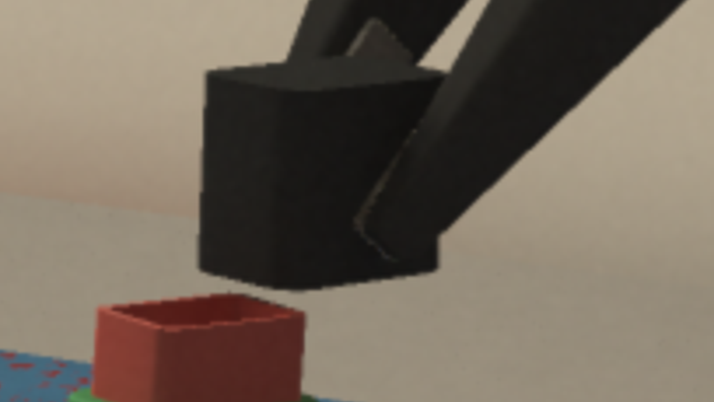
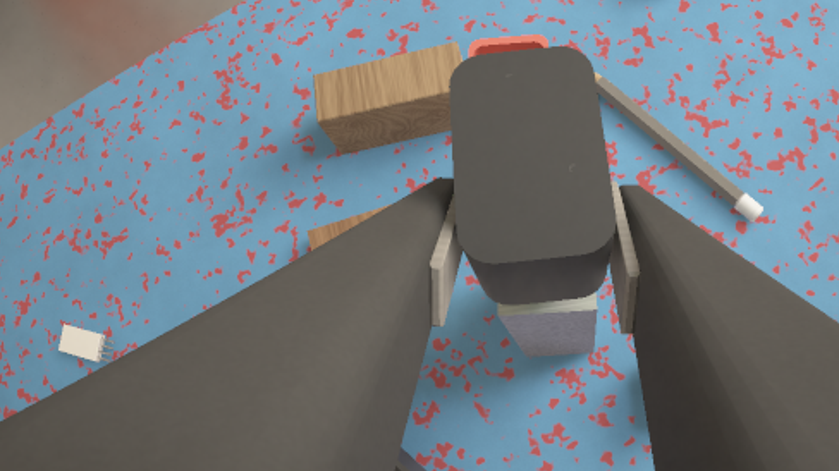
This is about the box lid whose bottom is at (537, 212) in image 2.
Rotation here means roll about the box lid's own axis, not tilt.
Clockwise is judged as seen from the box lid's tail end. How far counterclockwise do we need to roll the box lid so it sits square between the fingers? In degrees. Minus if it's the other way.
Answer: -7.7
